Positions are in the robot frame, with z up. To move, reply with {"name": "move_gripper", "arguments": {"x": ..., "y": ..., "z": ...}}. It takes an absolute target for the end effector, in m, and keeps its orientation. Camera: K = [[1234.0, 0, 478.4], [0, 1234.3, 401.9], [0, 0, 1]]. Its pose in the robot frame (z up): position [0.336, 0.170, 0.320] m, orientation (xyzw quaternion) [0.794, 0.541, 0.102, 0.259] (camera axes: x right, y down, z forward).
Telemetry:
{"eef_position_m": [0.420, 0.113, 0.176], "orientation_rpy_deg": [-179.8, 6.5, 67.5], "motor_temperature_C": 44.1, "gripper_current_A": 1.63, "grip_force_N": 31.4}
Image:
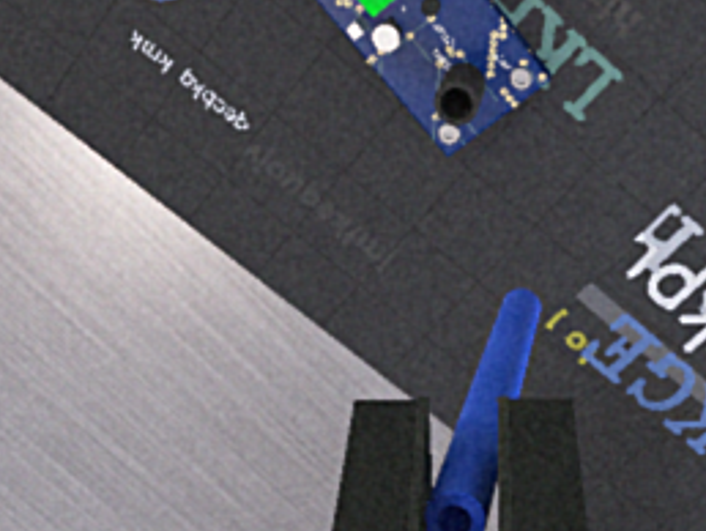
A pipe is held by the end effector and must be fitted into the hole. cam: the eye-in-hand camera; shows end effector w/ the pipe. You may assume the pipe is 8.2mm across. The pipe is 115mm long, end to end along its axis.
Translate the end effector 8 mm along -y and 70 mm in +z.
{"name": "move_gripper", "arguments": {"x": 0.420, "y": 0.105, "z": 0.246}}
